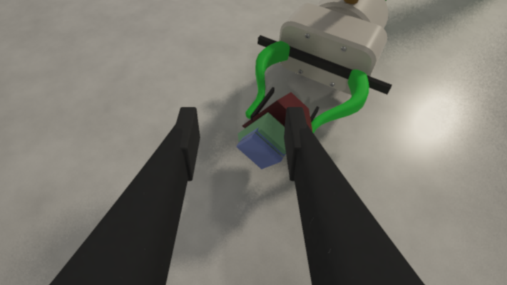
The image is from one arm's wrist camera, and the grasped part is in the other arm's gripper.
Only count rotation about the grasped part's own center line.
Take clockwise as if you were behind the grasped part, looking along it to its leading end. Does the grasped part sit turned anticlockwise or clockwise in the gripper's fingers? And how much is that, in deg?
30° anticlockwise
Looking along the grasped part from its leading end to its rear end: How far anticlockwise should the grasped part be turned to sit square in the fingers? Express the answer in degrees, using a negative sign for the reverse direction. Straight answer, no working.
30
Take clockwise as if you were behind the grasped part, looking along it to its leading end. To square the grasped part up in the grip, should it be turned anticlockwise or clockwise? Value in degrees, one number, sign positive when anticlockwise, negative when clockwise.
-30
